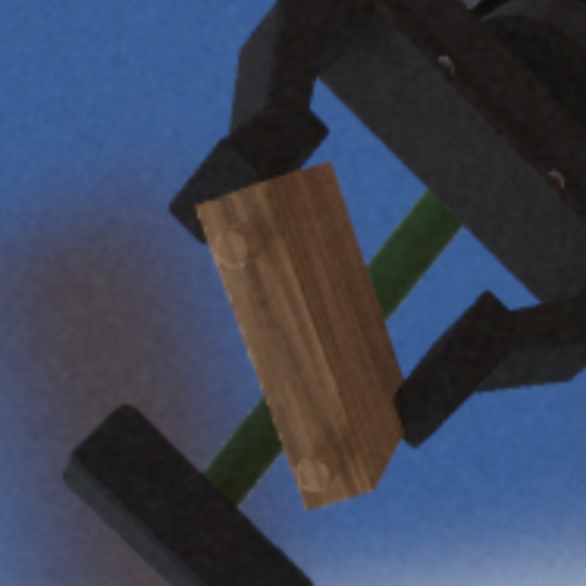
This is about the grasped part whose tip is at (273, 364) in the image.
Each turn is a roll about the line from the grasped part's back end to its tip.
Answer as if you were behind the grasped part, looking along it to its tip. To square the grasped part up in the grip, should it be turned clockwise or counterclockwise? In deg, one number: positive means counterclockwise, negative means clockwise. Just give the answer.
-28
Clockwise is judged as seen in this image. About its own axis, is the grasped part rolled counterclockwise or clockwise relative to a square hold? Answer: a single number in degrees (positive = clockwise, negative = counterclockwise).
28
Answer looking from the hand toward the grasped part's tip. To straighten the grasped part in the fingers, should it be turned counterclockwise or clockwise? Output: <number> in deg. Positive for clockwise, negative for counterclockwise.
28
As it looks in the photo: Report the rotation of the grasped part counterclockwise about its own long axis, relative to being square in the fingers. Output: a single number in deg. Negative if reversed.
-28
